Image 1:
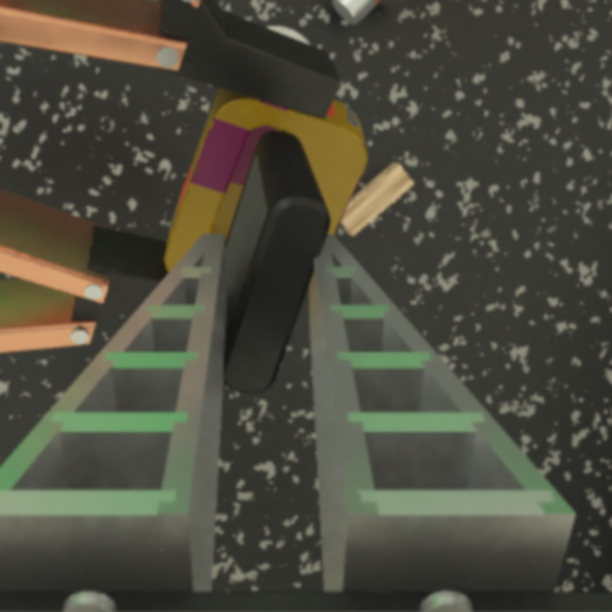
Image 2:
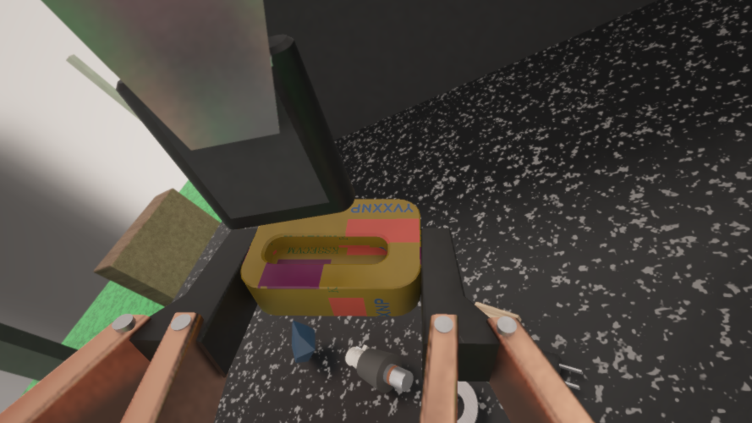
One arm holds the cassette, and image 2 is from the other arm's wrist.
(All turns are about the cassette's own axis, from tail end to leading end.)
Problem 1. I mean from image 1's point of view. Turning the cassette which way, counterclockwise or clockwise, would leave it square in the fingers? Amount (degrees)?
Counterclockwise, 17.4°
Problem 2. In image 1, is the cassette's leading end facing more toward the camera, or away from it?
Away
